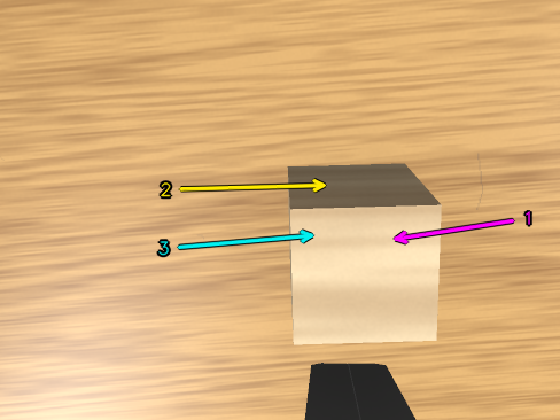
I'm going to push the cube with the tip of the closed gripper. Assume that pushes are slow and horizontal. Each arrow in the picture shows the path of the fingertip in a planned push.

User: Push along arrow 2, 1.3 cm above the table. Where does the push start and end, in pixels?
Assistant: From [181, 189] to [323, 185]

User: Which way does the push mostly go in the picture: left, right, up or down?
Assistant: right

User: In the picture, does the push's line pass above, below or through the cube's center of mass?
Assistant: Above it

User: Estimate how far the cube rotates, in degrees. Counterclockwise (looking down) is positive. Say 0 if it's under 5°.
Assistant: -35
